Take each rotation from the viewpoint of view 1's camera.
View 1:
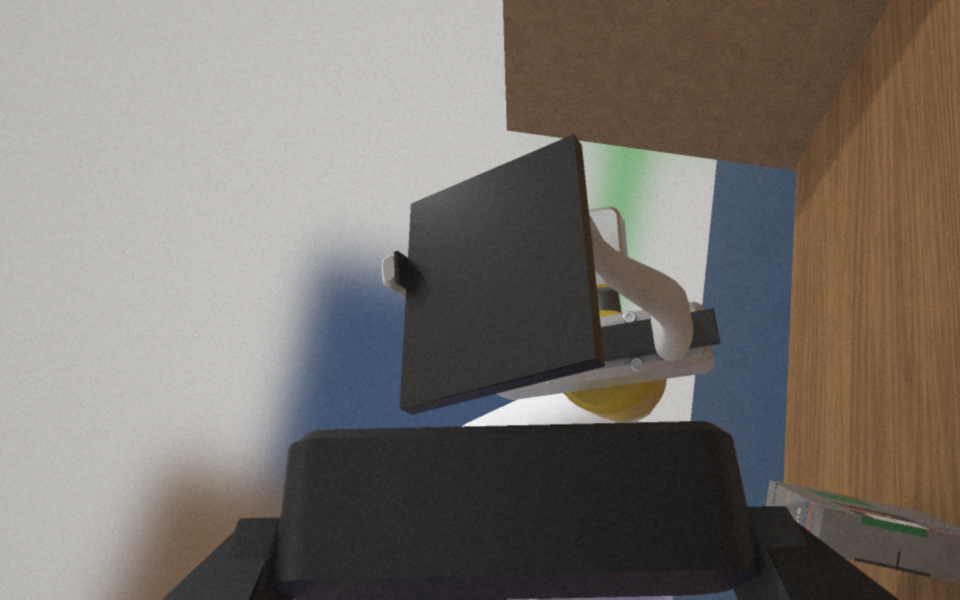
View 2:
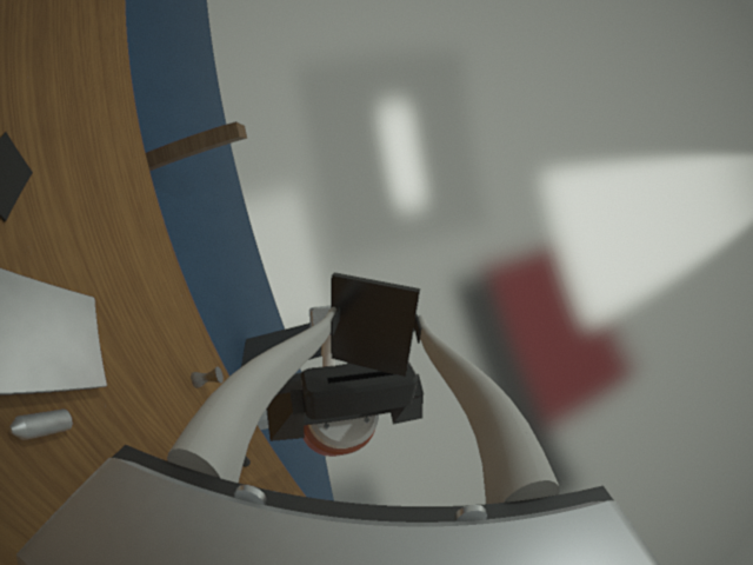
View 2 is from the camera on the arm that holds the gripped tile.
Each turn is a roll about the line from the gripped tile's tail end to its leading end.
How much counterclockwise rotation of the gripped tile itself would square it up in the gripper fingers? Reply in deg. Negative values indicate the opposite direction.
-13
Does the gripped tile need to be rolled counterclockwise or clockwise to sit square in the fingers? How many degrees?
Clockwise, 13°
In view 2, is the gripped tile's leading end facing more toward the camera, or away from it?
Away
